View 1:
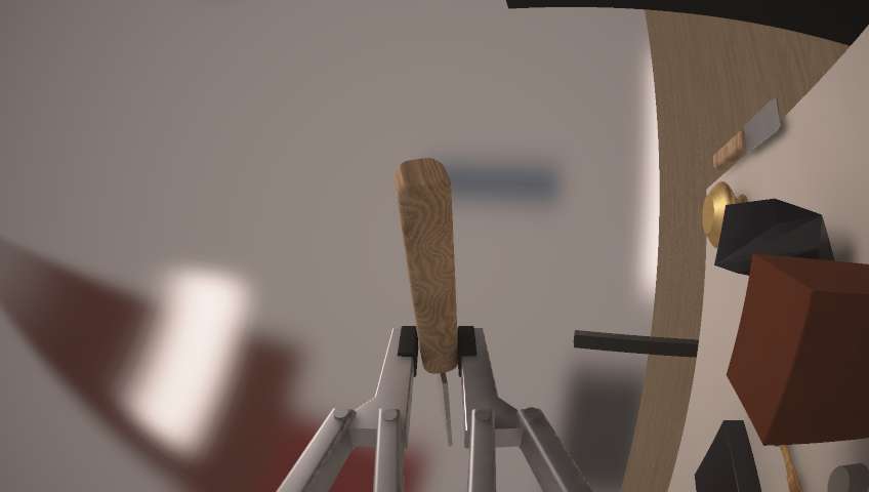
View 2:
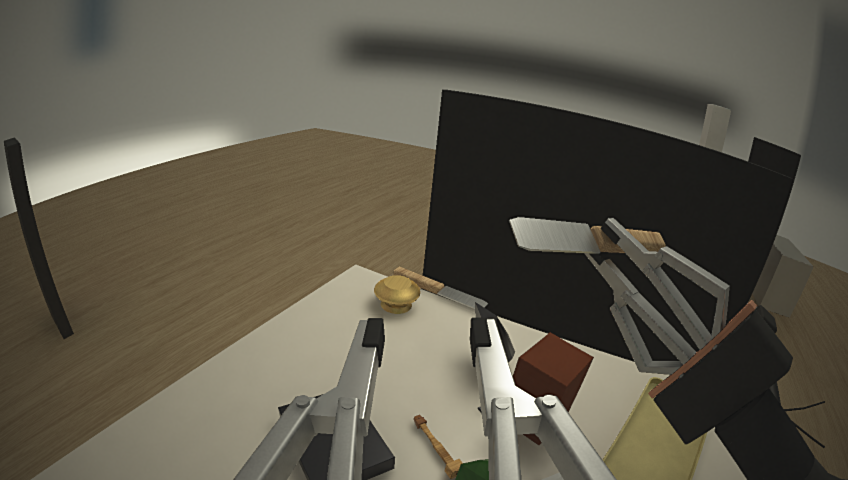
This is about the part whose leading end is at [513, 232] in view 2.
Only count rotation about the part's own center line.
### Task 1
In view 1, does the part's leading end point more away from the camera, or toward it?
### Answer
away

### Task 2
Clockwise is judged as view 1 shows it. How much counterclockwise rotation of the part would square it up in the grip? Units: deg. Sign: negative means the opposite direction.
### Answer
-11

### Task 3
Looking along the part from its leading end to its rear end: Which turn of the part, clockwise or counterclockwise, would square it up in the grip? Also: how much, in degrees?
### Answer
11° counterclockwise

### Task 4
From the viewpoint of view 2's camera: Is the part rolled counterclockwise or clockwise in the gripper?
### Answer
clockwise
